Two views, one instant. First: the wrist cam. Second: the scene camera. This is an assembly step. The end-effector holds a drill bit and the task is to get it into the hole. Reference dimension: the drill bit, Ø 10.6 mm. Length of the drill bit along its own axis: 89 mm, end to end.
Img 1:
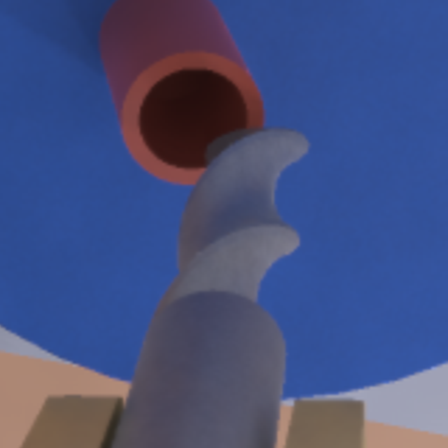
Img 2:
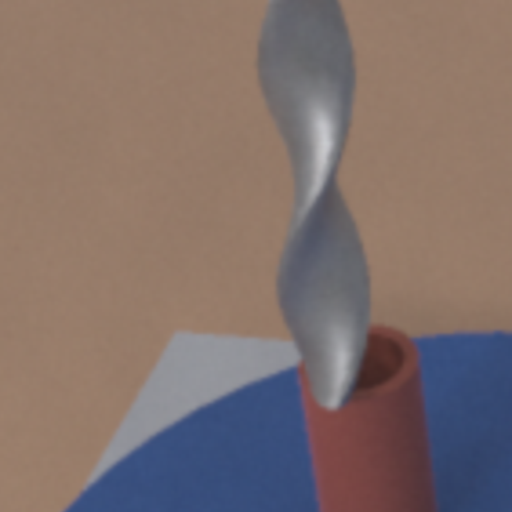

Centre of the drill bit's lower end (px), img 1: (257, 149)
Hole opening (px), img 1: (193, 119)
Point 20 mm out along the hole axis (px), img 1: (222, 192)
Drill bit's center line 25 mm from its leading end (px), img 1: (239, 237)
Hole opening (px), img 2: (358, 361)
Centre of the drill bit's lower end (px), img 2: (331, 388)
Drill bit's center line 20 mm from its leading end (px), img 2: (318, 228)
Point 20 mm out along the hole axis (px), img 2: (339, 224)
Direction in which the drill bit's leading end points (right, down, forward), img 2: [0.02, 0.95, 0.30]
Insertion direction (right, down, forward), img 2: [0.02, 0.86, 0.51]
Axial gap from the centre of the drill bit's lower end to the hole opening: 1.5 mm
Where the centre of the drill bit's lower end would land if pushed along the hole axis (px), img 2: (333, 398)
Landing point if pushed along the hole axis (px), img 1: (255, 144)
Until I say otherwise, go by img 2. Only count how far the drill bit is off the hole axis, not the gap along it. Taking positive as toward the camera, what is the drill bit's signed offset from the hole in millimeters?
+5.9 mm
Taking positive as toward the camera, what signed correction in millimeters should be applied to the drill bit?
-5.9 mm
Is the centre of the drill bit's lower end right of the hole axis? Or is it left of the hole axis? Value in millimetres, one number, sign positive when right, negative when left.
-3.5
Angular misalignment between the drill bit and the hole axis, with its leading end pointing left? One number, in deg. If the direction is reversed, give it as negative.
3
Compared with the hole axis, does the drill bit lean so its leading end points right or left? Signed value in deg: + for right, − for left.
-3
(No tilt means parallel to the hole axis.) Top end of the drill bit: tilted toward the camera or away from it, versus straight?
Away
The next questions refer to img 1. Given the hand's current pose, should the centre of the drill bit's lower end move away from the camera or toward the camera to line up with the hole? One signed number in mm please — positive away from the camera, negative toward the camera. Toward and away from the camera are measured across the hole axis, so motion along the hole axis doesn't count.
-5.1
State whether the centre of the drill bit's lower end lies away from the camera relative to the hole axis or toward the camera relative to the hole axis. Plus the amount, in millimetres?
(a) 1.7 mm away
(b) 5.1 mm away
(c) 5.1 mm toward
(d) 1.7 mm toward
b
